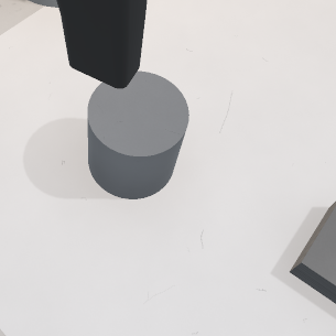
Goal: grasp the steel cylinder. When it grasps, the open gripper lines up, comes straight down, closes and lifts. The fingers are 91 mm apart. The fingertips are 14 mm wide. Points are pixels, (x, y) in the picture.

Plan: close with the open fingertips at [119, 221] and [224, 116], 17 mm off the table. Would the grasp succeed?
No
